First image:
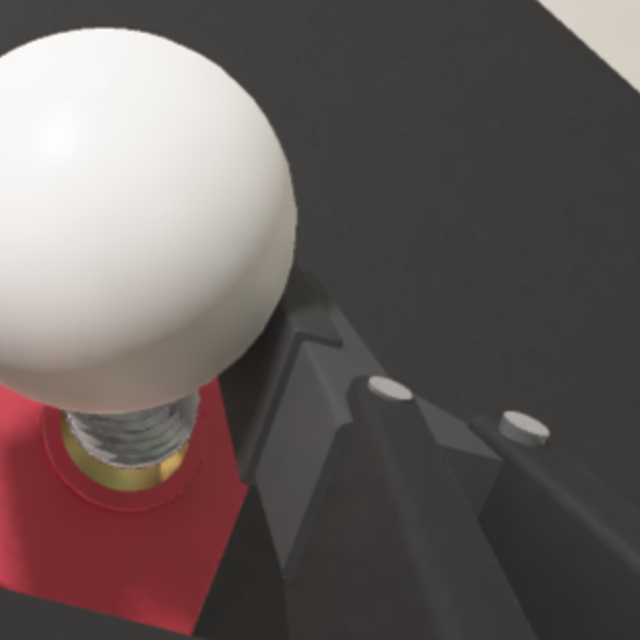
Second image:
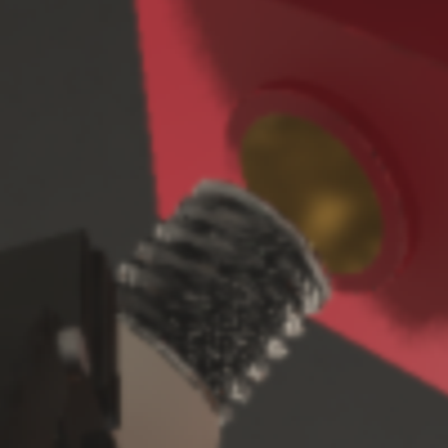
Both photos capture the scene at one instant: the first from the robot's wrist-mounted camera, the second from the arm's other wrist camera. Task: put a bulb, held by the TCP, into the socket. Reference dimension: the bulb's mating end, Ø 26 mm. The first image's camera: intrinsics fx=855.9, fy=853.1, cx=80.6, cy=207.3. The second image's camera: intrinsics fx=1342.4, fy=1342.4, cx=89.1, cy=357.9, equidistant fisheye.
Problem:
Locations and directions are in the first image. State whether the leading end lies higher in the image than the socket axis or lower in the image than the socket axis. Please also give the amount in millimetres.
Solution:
0.6 mm lower
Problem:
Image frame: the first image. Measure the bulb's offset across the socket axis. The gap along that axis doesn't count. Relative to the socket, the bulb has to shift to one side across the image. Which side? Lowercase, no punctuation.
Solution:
right
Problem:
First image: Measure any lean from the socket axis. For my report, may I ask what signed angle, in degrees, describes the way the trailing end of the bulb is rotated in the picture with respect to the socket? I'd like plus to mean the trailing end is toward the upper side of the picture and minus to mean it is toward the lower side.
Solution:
+9°
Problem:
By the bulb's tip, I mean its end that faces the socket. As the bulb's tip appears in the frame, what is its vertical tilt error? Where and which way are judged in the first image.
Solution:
Tip tilted down
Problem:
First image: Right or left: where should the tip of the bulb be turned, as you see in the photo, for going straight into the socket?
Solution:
left
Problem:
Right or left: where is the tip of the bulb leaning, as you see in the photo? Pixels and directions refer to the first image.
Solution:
right
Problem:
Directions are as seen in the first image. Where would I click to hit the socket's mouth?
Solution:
[125, 423]
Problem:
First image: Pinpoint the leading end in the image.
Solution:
[132, 409]
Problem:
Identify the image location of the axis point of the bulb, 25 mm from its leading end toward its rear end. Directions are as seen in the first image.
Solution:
[121, 342]
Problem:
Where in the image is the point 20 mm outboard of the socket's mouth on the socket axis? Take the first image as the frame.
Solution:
[146, 391]
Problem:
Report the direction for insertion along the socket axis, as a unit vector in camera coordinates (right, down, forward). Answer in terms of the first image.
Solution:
[-0.15, 0.52, 0.84]
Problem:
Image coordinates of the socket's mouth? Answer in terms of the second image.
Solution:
[309, 195]
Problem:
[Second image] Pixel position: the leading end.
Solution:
[265, 238]
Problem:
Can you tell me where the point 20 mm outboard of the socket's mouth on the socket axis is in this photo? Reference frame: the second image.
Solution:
[219, 265]
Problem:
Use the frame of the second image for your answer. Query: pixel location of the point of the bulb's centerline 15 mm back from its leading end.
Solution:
[199, 314]
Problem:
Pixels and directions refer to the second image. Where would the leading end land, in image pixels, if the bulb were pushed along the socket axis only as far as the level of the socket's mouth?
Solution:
[314, 200]
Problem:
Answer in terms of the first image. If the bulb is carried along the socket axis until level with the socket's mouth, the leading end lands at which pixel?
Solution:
[121, 426]
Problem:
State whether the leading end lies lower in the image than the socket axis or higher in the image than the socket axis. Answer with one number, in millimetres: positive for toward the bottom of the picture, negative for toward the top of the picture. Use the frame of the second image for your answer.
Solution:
1.0
